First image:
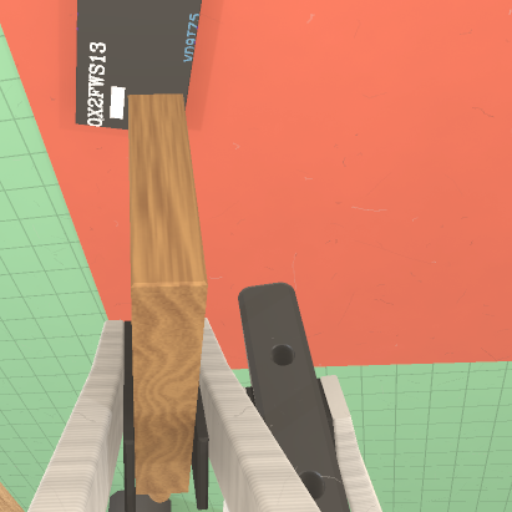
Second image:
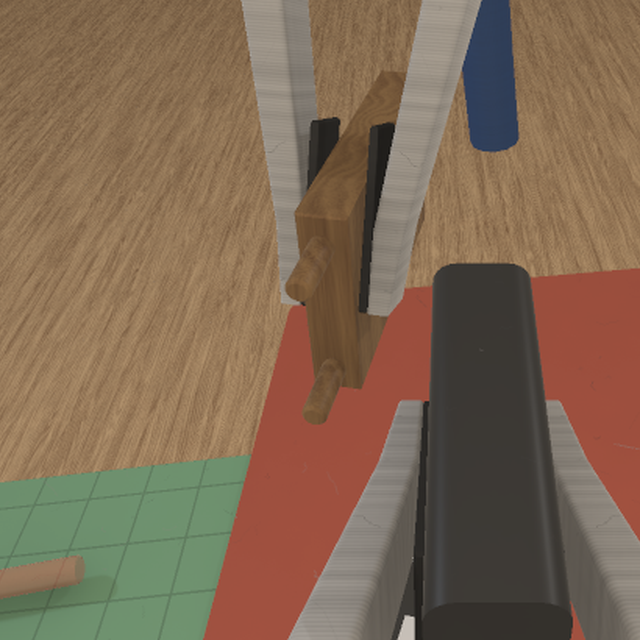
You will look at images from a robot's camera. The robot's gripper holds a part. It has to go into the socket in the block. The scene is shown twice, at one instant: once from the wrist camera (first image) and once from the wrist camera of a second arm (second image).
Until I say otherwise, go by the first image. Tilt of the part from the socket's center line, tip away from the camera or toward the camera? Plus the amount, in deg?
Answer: 0°

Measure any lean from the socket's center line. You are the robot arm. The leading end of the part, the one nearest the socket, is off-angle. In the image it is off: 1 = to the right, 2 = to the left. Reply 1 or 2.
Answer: 2
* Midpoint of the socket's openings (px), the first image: (295, 414)
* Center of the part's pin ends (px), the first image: (156, 421)
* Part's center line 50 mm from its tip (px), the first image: (159, 286)
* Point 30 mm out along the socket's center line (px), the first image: (290, 345)
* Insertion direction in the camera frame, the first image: [0.17, 0.75, 0.64]
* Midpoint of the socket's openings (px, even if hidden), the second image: (483, 374)
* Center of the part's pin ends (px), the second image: (305, 358)
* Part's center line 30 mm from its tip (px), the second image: (352, 258)
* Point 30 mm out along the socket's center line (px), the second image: (478, 266)
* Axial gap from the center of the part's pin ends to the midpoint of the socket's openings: 0.004 m
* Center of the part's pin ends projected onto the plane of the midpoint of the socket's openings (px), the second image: (302, 376)
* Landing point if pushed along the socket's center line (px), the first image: (159, 429)
